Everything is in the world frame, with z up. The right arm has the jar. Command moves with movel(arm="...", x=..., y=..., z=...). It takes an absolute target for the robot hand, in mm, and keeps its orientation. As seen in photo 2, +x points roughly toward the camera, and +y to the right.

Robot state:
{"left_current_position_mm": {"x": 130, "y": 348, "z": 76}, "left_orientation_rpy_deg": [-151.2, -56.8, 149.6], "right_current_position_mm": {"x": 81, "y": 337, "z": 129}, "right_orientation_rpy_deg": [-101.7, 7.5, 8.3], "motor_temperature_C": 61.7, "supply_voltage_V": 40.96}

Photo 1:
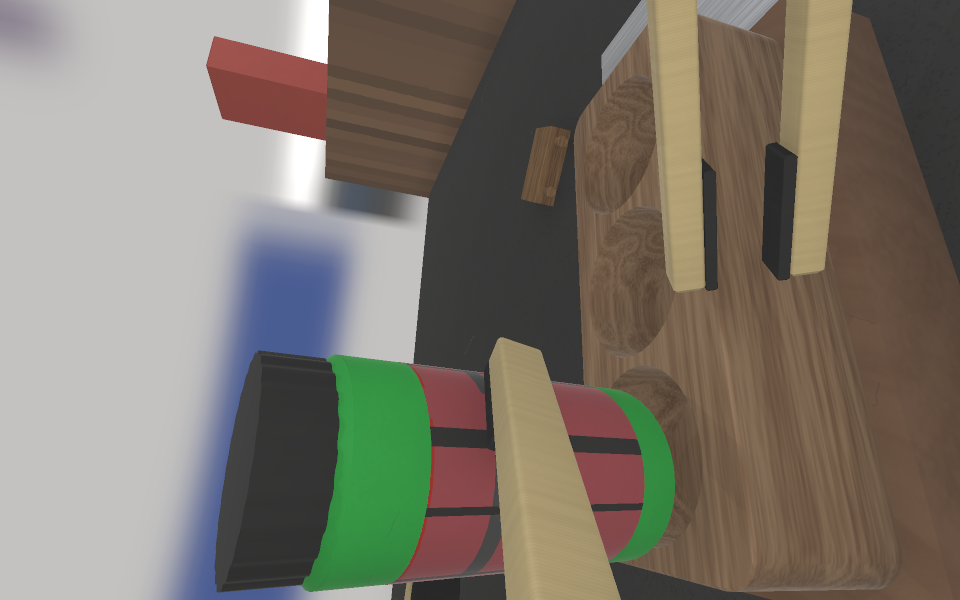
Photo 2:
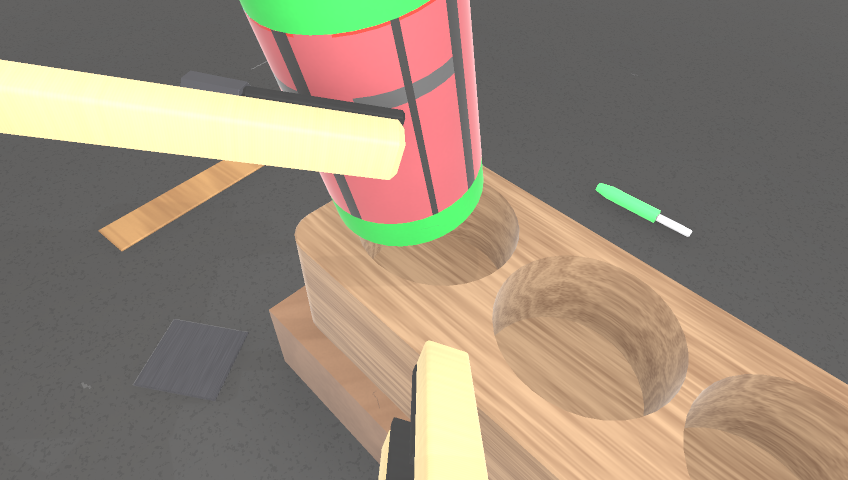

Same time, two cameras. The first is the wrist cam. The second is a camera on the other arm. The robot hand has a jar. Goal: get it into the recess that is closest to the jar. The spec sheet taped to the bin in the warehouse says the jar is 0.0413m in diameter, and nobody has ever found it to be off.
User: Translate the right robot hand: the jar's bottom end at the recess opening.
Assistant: movel(arm="right", x=79, y=346, z=115)
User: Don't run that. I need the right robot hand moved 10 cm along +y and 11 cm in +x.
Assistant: movel(arm="right", x=191, y=437, z=129)
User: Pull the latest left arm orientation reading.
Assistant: [-151.2, -56.8, 149.6]
